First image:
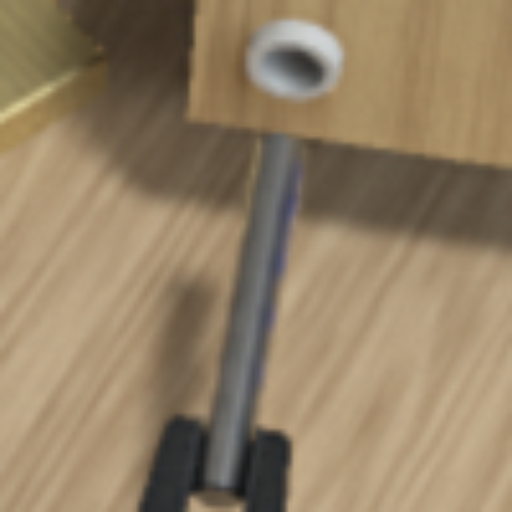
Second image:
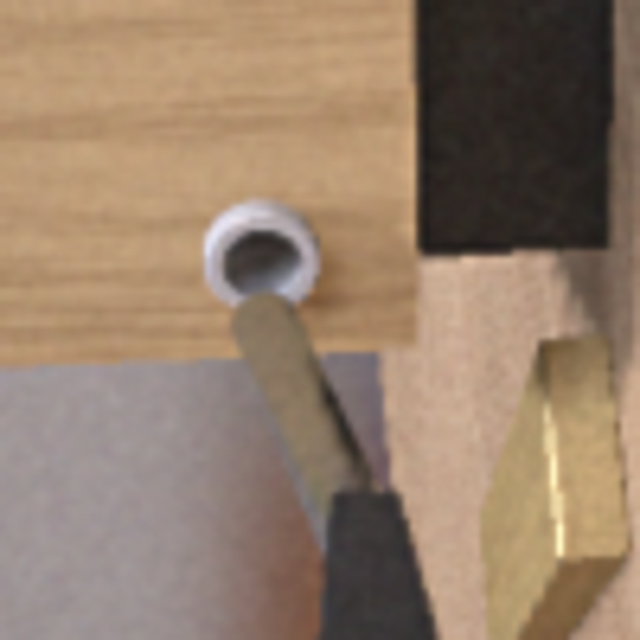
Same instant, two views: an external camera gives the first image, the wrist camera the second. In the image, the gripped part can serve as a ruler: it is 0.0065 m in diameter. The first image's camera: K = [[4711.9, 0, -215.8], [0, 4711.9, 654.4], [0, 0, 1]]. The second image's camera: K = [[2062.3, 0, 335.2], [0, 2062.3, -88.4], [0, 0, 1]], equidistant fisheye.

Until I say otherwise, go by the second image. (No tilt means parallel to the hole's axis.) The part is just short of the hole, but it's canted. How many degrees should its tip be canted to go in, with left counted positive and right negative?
-11°
